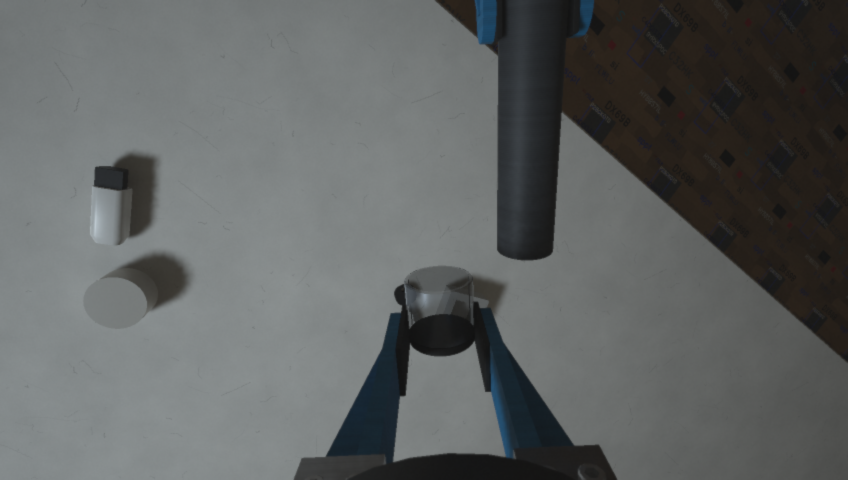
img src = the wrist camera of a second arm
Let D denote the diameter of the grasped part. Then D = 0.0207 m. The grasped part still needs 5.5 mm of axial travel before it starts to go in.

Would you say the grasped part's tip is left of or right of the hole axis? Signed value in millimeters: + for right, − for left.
31.8
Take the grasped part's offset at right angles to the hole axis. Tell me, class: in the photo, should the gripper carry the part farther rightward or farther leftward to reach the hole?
It should carry it farther leftward.
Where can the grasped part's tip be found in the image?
(524, 248)
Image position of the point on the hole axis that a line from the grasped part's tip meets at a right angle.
(437, 264)
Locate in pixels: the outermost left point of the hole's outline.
(408, 278)
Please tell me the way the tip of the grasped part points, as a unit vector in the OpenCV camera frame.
[0.06, 0.92, 0.38]
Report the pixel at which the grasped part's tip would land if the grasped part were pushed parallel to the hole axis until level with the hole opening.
(524, 262)
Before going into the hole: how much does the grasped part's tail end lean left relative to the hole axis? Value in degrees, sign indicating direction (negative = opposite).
-1
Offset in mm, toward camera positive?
-14.2 mm
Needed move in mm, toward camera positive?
14.2 mm
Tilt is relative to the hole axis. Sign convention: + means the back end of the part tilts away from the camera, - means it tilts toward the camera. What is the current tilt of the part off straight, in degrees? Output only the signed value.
-4
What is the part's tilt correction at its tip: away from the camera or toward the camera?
The tip needs 4° toward the camera.
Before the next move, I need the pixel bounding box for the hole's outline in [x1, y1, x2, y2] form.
[408, 266, 469, 291]
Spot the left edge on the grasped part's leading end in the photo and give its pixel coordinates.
(497, 249)
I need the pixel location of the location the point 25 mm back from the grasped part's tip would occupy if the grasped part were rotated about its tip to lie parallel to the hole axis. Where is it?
(525, 183)
